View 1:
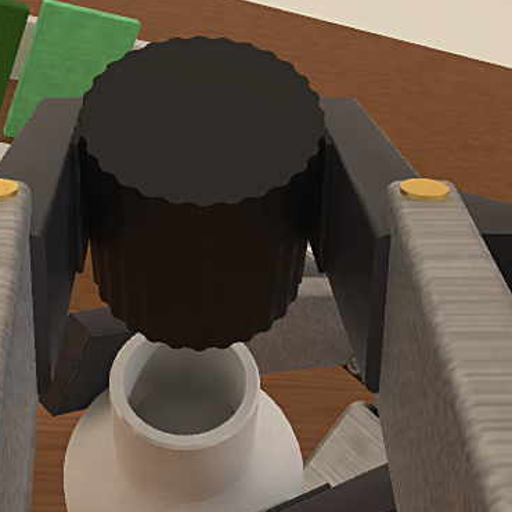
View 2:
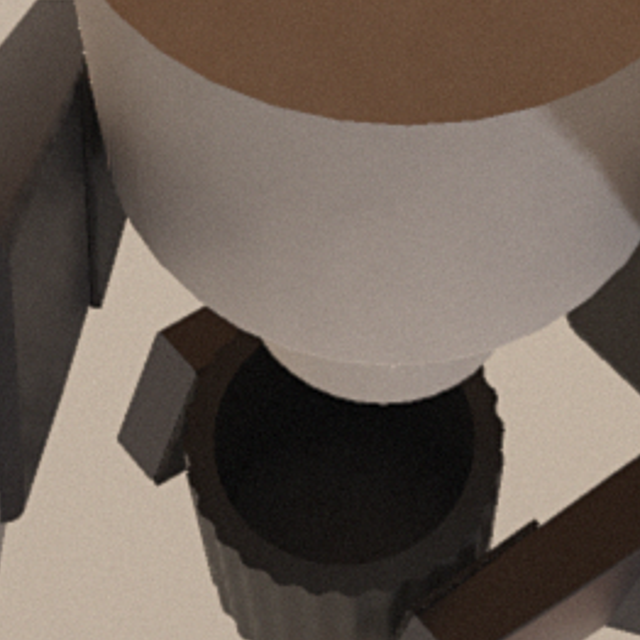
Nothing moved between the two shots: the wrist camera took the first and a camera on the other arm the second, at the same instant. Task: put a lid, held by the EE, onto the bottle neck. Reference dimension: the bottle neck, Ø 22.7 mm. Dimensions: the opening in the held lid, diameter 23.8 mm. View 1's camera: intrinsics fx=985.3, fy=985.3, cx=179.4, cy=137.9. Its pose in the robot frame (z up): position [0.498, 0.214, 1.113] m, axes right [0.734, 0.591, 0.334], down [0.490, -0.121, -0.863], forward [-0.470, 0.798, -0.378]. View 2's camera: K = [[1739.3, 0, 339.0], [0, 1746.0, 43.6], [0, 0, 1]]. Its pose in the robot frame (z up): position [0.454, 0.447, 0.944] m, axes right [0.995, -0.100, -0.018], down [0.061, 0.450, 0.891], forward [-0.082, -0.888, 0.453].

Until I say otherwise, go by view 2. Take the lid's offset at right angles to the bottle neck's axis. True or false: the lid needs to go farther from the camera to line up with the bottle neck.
True

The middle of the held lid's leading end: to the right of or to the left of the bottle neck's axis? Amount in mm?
left, 3 mm

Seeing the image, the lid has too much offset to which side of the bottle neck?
The left

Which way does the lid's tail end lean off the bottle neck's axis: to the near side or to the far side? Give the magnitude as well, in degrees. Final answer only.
far side, 1°
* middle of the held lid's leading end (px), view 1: (197, 261)
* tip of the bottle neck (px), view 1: (184, 379)
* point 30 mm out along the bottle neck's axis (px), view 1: (186, 249)
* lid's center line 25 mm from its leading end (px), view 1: (201, 133)
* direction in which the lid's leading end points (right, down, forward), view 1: [0.00, 0.71, 0.70]
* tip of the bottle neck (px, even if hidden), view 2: (381, 277)
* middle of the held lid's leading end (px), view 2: (343, 435)
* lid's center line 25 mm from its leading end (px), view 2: (348, 530)
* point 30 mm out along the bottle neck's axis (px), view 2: (375, 425)
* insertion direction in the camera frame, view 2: [0.00, -0.58, -0.81]
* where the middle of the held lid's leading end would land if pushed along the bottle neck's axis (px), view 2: (344, 332)
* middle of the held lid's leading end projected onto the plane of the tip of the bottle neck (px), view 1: (195, 347)
